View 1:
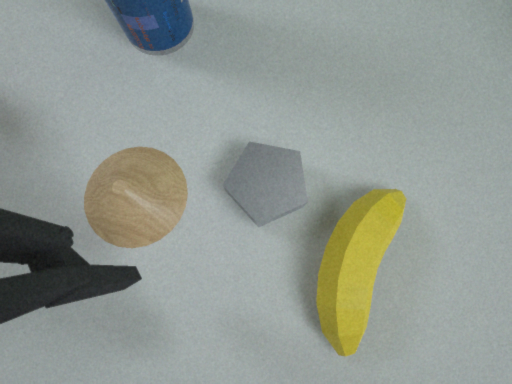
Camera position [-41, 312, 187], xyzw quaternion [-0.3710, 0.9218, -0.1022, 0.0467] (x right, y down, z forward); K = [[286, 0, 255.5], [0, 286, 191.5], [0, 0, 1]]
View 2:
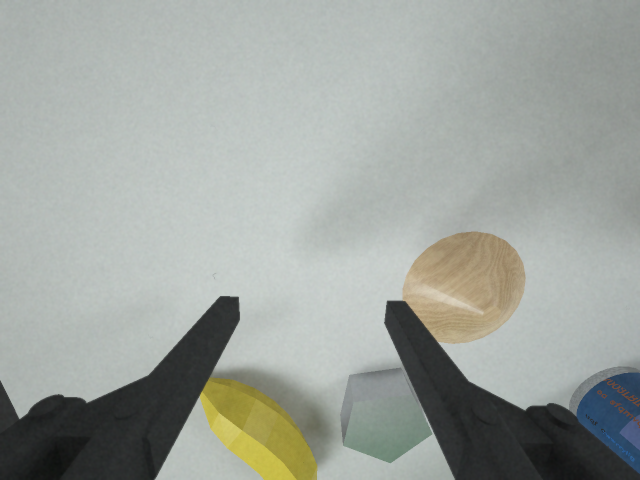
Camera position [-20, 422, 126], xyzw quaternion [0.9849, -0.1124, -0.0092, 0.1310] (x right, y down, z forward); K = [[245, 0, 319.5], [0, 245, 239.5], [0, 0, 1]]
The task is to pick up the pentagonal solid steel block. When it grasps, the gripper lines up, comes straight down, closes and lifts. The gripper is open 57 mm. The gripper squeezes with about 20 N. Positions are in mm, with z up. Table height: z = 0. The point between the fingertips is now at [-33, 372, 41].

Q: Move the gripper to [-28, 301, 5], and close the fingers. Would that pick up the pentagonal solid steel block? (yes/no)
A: no

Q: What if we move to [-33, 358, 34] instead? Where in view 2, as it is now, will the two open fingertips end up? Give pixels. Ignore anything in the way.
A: [254, 328] and [386, 331]
